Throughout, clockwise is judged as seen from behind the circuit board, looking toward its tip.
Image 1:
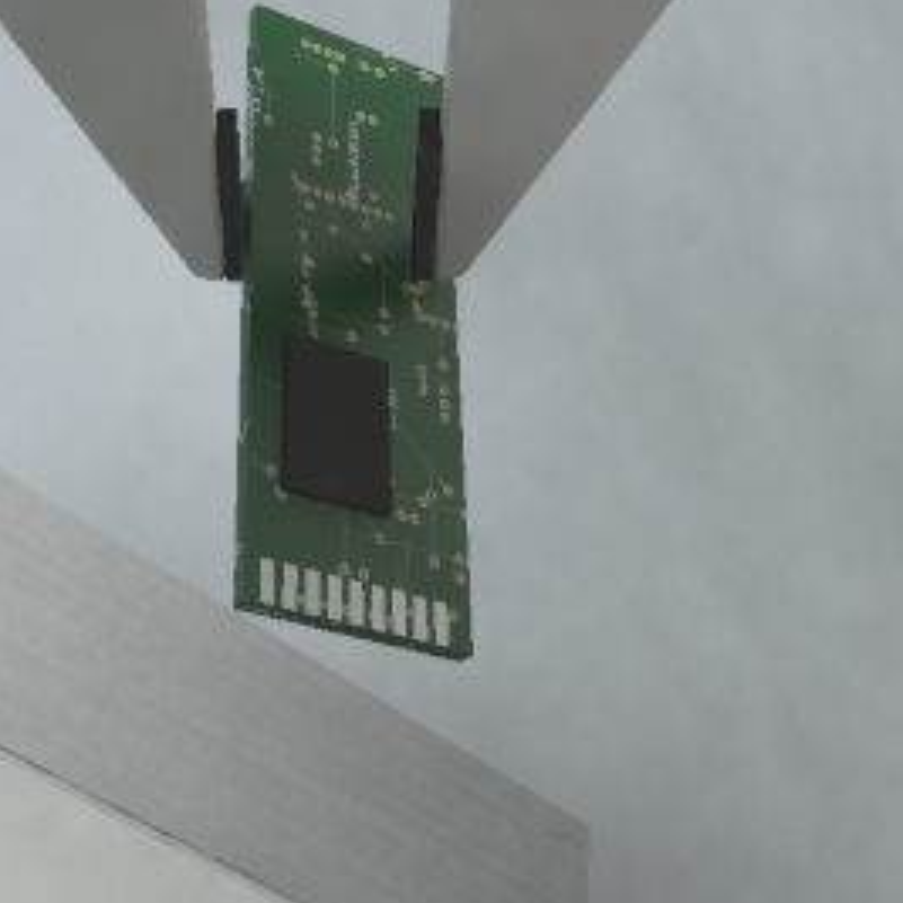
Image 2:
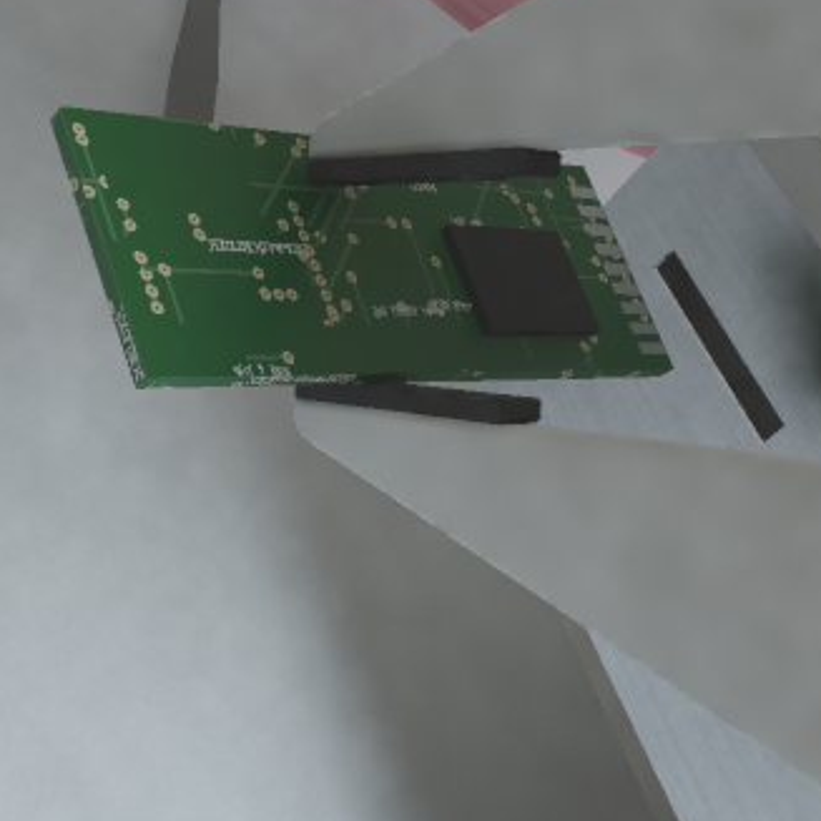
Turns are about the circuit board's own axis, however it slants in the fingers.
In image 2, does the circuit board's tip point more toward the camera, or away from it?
Away
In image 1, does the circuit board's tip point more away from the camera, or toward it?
Toward
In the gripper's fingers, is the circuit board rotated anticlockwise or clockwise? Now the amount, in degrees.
Anticlockwise, 32°
